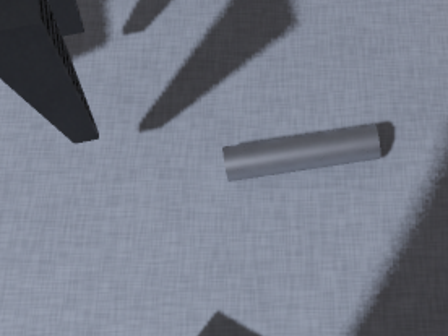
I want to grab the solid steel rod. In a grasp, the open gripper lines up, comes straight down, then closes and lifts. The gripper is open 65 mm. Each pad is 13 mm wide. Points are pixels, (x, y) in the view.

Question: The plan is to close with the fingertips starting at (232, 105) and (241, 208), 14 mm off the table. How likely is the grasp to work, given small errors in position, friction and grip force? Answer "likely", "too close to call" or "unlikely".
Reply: too close to call
